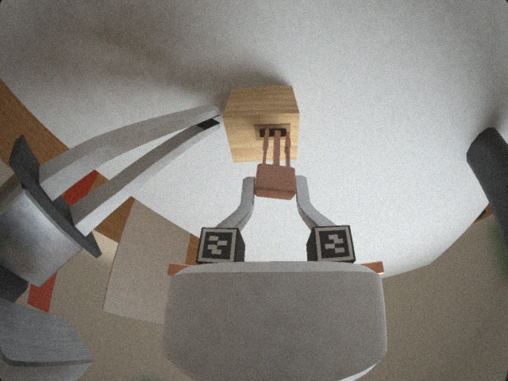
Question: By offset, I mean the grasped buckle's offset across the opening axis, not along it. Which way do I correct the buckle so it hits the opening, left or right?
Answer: left
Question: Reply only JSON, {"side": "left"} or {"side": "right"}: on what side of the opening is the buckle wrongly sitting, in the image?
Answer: {"side": "right"}
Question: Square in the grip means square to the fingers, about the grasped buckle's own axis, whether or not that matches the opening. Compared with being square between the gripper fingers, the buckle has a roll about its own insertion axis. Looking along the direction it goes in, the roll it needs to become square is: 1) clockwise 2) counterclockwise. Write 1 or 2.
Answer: 2
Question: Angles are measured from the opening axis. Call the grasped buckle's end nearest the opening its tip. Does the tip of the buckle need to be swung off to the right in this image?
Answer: No.
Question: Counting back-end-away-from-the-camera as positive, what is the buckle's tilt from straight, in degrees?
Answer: 5 degrees
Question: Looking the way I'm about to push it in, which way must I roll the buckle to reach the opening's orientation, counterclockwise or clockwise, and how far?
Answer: Counterclockwise, 9°.
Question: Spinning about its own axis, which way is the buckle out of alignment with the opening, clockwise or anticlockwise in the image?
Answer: It's out clockwise.
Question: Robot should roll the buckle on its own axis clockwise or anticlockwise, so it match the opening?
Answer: anticlockwise
